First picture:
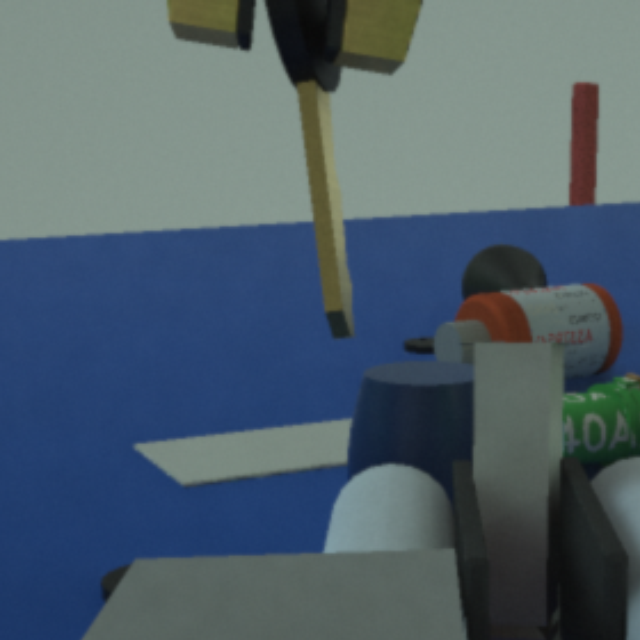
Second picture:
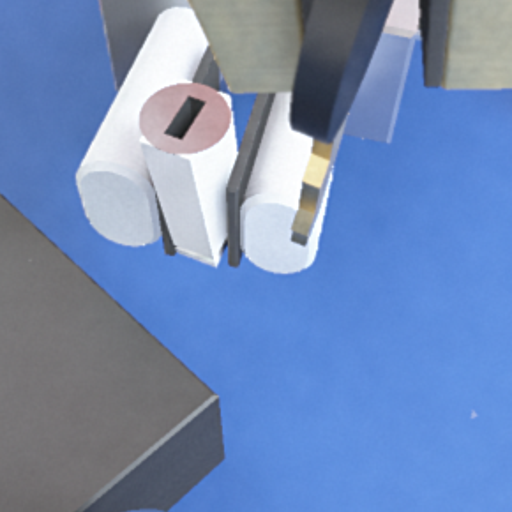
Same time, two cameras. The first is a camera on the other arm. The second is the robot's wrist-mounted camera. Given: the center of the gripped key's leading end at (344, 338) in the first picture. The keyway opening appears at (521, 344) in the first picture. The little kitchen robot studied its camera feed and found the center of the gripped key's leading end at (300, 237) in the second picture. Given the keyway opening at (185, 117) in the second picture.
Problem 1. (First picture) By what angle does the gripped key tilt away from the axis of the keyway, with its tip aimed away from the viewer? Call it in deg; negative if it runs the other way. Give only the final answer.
-0.4
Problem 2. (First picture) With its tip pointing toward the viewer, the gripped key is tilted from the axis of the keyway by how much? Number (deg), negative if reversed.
0.4
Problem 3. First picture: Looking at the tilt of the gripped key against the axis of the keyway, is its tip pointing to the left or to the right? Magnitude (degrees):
7.0 deg right
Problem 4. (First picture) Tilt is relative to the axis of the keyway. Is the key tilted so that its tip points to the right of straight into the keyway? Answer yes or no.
yes
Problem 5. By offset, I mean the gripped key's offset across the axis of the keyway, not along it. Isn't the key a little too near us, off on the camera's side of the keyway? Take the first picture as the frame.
No
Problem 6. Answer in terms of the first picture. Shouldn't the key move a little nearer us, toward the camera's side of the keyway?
Yes
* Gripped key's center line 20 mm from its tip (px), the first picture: (322, 160)
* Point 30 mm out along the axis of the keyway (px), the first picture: (525, 42)
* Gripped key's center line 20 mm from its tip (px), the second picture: (325, 143)
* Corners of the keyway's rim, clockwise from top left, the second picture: (188, 95), (206, 102), (182, 140), (163, 133)
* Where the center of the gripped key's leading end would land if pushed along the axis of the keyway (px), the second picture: (300, 241)
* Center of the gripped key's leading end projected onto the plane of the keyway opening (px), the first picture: (344, 345)
